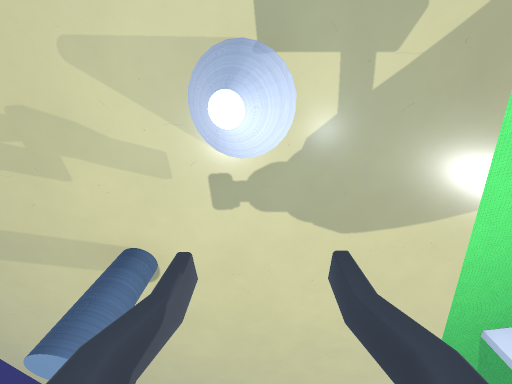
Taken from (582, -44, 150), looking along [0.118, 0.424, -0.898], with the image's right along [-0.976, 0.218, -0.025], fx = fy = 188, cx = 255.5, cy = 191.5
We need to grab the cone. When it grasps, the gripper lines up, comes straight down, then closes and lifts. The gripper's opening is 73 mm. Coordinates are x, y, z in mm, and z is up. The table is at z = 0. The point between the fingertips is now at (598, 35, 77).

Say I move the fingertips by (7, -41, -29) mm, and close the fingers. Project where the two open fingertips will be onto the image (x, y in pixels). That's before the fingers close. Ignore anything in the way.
(175, 181) and (298, 178)

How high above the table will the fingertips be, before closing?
47 mm

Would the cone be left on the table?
Yes.

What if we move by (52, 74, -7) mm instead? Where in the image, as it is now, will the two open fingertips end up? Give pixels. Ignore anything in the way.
(169, 335) and (262, 336)

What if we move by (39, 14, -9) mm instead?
(150, 279) and (264, 278)
